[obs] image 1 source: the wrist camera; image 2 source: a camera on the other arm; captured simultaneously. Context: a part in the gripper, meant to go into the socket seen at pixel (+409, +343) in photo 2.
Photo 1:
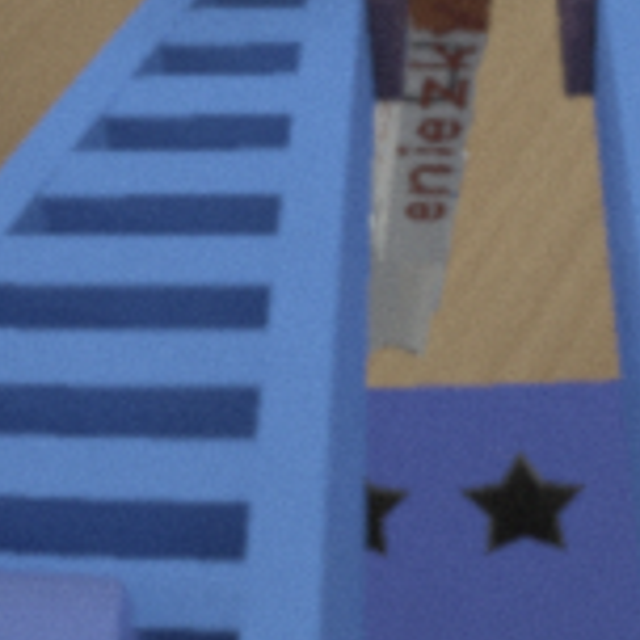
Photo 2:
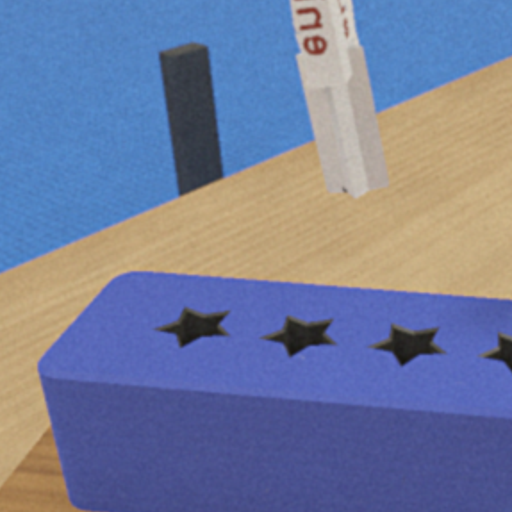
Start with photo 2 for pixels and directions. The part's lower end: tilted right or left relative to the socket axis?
Right

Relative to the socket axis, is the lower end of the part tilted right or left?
Right

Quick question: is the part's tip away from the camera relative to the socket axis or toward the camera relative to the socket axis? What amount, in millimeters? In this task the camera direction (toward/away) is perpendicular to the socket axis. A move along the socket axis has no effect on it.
Toward, 1.0 mm

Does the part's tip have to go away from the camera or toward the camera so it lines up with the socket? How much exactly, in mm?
Away, 1.0 mm

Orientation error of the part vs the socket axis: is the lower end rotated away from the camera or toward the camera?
Toward

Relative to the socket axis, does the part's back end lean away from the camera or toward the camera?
Away

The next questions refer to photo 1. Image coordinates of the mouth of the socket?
(348,510)

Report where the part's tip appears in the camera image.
(388,322)

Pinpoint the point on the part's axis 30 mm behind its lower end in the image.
(427,53)

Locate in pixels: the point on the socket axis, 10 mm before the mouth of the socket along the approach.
(337,454)

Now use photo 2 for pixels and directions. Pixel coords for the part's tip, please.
(360,185)

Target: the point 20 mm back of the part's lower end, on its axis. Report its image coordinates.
(329,40)

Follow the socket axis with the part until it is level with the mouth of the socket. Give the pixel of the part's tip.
(367,348)

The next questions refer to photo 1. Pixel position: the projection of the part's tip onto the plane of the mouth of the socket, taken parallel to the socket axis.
(409,488)

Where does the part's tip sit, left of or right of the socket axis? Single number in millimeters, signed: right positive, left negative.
6.1

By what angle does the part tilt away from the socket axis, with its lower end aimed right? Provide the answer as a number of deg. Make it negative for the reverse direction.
-9
